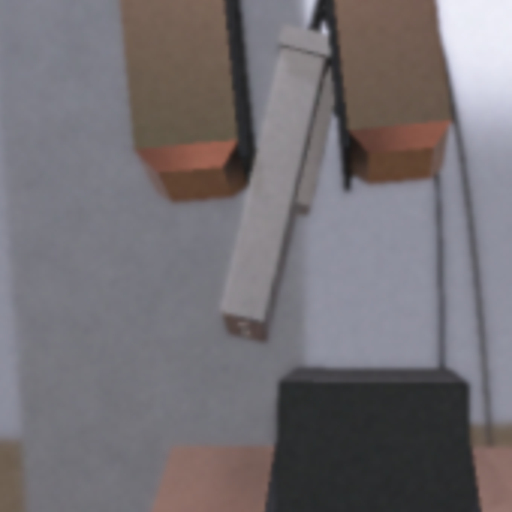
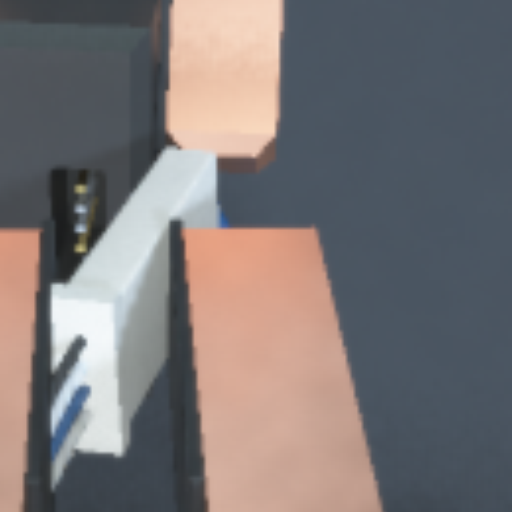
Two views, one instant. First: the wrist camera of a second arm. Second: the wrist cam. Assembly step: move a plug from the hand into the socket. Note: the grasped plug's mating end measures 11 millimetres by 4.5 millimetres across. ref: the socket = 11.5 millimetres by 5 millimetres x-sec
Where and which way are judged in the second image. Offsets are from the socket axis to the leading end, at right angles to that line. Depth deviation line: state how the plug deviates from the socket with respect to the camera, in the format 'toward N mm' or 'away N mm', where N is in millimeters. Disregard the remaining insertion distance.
toward 7.0 mm

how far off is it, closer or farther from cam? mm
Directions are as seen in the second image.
closer, 7.0 mm

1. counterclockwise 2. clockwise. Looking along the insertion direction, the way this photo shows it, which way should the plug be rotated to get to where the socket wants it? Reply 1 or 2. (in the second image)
2

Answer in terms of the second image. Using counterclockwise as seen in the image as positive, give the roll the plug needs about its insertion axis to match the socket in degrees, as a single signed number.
-3.1

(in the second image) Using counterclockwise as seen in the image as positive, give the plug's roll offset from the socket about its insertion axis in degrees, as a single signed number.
3.1

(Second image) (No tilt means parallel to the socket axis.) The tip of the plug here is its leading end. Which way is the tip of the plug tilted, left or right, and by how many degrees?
Right, 12.0 degrees

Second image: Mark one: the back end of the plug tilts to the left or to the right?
left

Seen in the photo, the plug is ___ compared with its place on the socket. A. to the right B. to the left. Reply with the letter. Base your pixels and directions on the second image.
A
